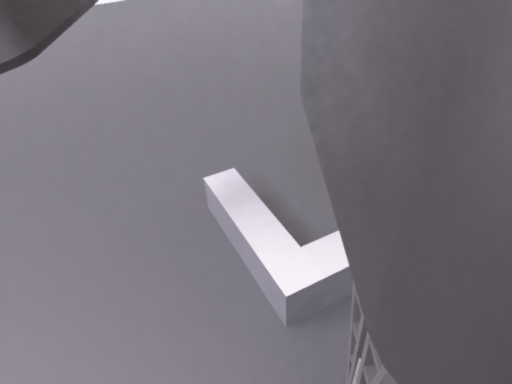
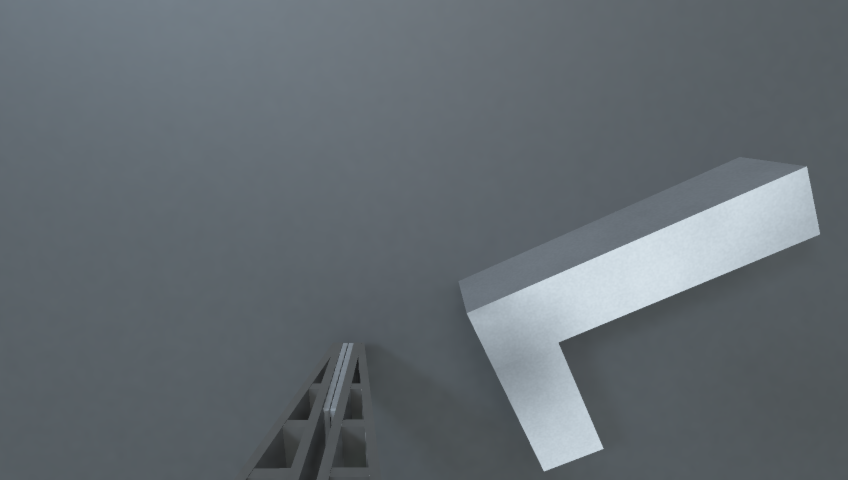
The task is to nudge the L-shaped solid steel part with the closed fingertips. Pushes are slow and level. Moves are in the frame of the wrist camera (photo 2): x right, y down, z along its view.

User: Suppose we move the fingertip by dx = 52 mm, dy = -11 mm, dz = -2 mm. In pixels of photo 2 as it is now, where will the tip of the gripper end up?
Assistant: [514, 325]

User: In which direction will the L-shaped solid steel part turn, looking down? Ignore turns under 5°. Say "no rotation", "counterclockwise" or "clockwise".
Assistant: no rotation
